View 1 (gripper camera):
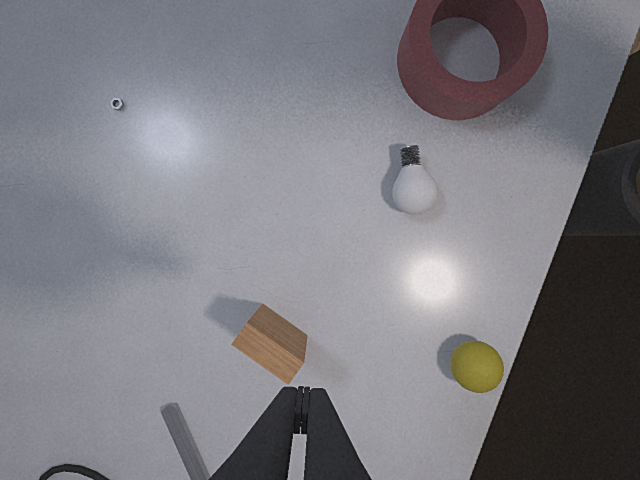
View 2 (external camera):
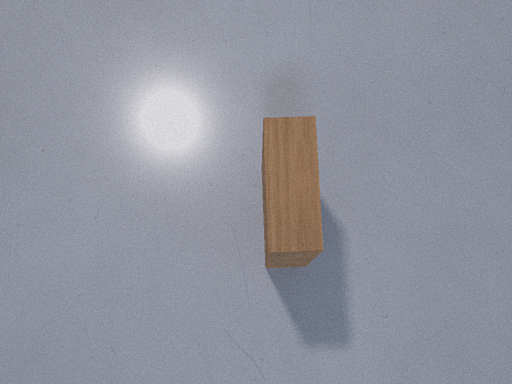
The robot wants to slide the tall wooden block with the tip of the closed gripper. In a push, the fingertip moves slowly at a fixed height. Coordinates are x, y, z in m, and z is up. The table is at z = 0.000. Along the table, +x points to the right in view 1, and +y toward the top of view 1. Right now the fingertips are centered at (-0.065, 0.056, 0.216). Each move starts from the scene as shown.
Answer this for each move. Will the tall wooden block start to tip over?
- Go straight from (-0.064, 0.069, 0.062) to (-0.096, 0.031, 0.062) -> Yes
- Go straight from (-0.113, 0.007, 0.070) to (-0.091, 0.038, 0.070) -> Yes
